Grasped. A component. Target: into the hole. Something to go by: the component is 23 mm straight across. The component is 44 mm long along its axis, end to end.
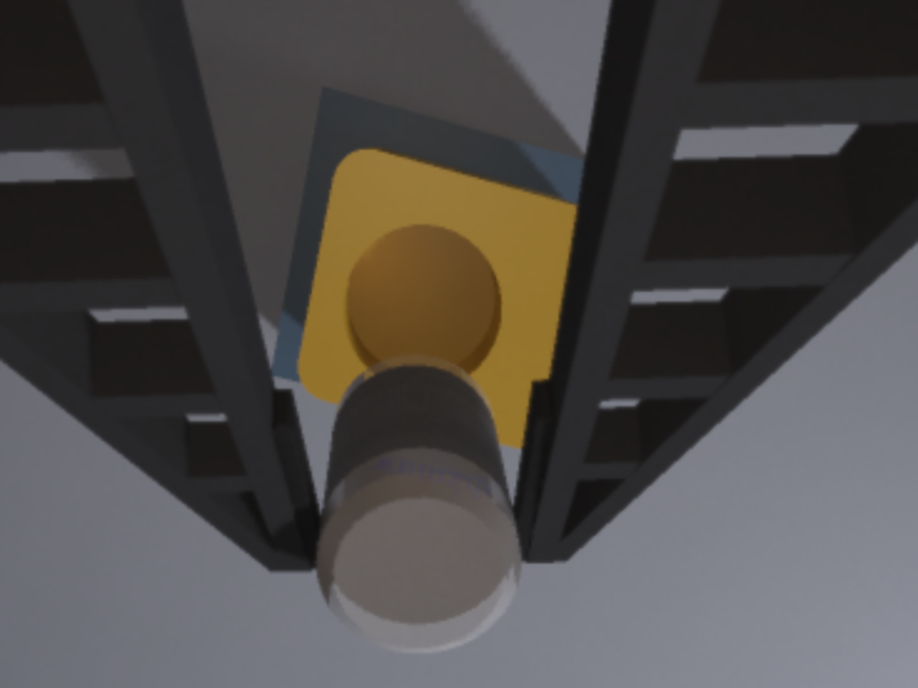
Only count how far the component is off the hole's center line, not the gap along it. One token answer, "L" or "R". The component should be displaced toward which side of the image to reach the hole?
R
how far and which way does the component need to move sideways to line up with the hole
1.7 mm right
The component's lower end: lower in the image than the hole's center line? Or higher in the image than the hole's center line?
Lower
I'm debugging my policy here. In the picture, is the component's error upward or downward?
Downward
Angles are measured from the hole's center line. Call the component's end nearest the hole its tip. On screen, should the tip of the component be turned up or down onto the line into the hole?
down
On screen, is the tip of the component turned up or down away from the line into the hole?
up
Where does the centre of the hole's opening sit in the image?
[422, 310]
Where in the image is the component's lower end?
[413, 429]
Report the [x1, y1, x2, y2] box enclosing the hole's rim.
[343, 225, 501, 390]
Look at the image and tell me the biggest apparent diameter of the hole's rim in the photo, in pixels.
167 px
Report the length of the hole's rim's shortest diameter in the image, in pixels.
158 px
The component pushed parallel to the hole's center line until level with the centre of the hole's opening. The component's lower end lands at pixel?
[412, 385]
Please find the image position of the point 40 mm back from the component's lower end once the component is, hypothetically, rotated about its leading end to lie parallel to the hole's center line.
[416, 517]
